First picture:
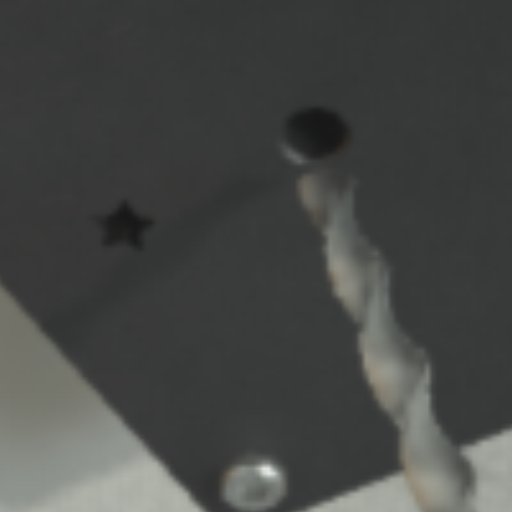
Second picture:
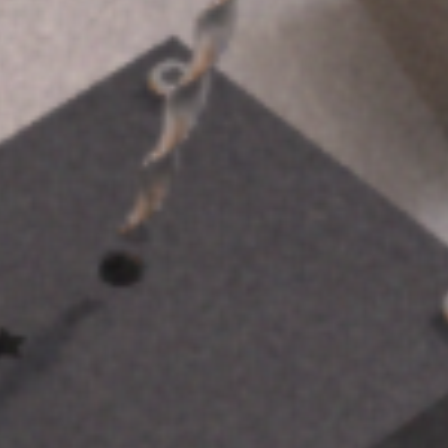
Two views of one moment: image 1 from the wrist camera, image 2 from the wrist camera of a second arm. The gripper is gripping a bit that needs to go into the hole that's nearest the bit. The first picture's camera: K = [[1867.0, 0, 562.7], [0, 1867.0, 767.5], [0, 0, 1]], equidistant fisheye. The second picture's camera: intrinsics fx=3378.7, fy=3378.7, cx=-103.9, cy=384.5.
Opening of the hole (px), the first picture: (314, 136)
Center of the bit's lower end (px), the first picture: (324, 180)
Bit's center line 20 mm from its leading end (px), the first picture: (400, 374)
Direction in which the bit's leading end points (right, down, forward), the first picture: [-0.31, -0.77, 0.56]
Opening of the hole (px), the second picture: (120, 268)
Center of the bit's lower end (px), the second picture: (131, 237)
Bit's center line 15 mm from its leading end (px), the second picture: (176, 122)
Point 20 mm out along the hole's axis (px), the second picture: (135, 122)
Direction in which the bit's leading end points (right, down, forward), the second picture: [-0.23, 0.68, 0.69]
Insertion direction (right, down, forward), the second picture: [-0.02, 0.65, 0.76]
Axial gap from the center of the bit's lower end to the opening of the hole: 5 mm
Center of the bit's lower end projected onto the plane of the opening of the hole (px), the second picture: (127, 269)
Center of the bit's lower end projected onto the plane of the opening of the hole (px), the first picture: (324, 140)

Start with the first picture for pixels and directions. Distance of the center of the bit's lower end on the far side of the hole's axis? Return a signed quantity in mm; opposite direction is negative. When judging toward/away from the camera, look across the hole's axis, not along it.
0

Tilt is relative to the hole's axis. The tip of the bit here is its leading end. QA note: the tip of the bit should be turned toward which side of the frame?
Right

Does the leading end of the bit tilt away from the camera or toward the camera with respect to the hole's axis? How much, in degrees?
1.5° away

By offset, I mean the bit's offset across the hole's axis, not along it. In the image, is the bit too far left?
No

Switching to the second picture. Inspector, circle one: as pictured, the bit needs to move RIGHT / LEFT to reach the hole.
Left
